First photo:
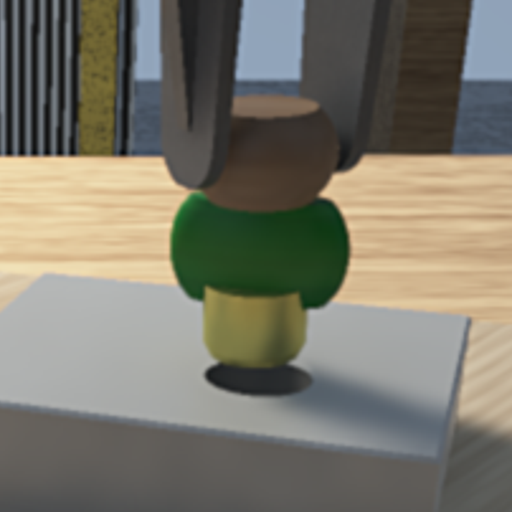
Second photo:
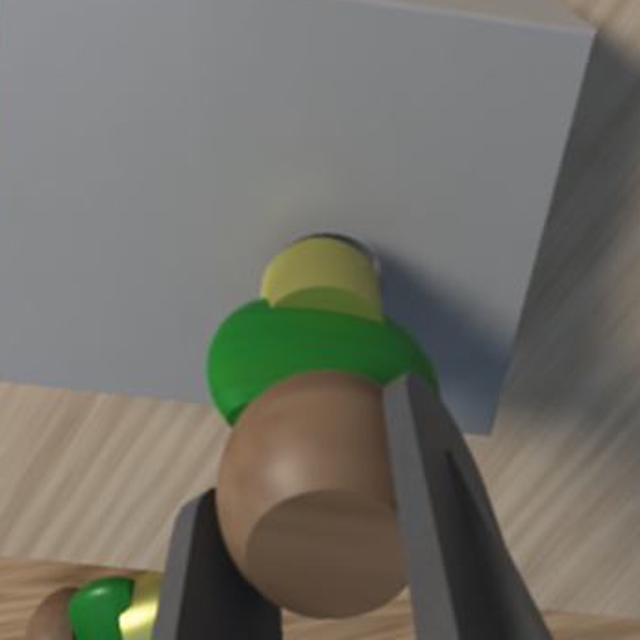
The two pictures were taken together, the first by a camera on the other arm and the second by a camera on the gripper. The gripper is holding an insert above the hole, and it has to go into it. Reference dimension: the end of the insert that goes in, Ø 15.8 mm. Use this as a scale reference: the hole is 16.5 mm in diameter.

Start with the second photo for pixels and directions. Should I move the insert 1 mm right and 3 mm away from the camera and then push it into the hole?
Yes. It's already straight, so go ahead.
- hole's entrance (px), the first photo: (258, 377)
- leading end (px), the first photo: (253, 351)
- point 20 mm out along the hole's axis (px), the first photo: (268, 248)
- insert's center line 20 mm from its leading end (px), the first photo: (259, 222)
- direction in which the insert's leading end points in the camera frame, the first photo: [0.03, 0.87, 0.49]
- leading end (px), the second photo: (319, 281)
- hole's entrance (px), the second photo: (325, 285)
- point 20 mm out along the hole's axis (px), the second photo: (337, 398)
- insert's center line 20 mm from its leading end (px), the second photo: (324, 401)
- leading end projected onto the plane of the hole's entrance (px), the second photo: (318, 267)
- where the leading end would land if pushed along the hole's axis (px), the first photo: (252, 370)
